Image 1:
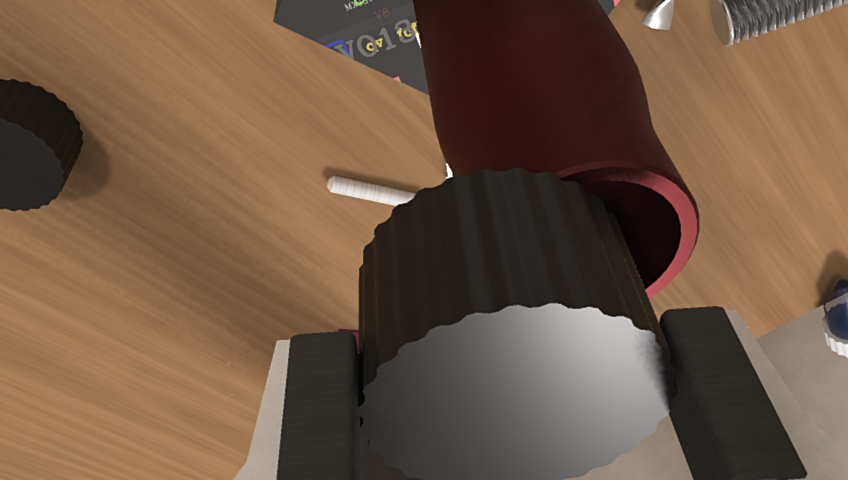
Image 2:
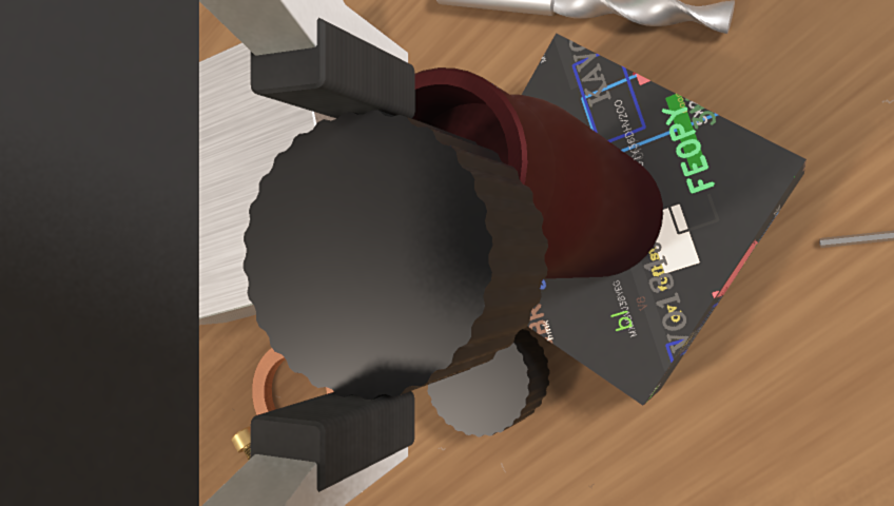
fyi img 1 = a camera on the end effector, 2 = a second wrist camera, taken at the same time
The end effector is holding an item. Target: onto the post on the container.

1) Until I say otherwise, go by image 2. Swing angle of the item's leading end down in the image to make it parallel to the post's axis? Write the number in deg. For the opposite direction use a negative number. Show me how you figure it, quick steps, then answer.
Leading end at (433, 254)
20 mm back along its center line: (379, 254)
If it were straight, that would be at (378, 252)
The difference has a component of 2.3 px down in the image
At about 6.23 px/mm, that's 2.3 / 6.23 = 0.4 mm
Its rear end leans asin(0.4 / 20) = 1° that way, so its leading end points up in the image
Answer: 1
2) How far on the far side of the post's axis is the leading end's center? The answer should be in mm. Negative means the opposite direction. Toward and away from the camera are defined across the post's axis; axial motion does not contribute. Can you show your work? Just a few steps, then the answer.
Image 2: leading end at (433, 254), post at (432, 164)
Image 1: leading end at (491, 275), post at (590, 252)
Let g be the gap along the axis, d the offset away from image 2's camera, and s the offset downward in image 2
s ≈ 16.5 mm
In image 2 it looks -4.8 mm out along the axis: 0.46 g + 0.88 d - 0.11 s = -4.8
In image 1 it looks -2.1 mm out along the axis: 0.72 g - 0.58 d - 0.37 s = -2.1
Solving: g = 2.0 mm, d = -4.4 mm
Answer: -4.4
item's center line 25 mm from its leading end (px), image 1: (515, 401)
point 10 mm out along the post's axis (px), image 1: (607, 296)
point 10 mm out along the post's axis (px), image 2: (407, 157)
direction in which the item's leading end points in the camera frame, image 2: [0.41, 0.00, 0.91]
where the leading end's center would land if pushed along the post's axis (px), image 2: (438, 255)
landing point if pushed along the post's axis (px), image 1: (489, 266)
